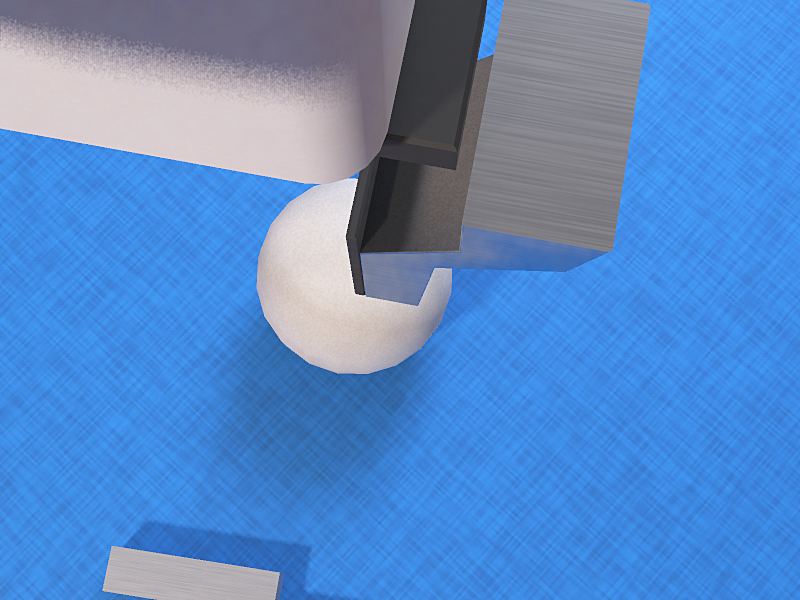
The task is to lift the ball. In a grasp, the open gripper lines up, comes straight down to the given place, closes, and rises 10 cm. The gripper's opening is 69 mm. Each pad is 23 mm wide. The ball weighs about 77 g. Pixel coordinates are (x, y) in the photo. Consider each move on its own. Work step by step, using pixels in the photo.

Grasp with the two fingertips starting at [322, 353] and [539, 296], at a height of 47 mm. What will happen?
Way in: a finger hits the ball at [310, 315].
Answer: A finger hits the ball on the way in.

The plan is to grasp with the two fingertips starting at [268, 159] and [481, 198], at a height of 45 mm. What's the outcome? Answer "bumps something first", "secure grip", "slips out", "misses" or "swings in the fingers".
Way in: clear.
The fingers overlap it by 11 mm from their tips.
They meet a corner or a slope.
That's too steep for friction to hold.
Answer: slips out
